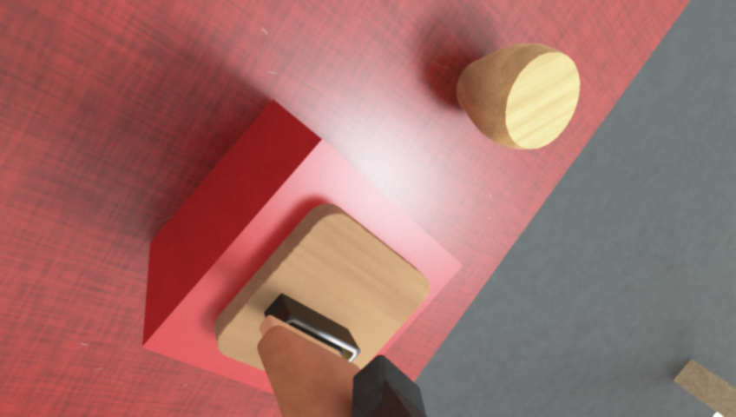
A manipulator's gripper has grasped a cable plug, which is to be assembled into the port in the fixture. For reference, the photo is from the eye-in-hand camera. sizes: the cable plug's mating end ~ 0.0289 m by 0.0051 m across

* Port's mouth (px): [319, 344]
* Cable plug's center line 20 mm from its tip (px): [324, 382]
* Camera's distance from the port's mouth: 13.7 cm
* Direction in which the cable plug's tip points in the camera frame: [-0.44, -0.26, 0.86]
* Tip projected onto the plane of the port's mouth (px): [298, 334]
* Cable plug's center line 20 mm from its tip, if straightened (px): [322, 392]
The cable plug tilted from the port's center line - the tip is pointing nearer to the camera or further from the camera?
Further
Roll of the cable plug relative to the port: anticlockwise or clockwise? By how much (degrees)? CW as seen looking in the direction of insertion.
0°
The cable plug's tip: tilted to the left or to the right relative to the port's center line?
Left
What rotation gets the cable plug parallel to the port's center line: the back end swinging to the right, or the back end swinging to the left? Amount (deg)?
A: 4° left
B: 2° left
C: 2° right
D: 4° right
A
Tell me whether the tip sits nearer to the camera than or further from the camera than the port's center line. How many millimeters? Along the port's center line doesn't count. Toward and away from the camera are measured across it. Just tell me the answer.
7.8 mm nearer
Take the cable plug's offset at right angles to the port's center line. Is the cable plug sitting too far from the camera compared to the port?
No
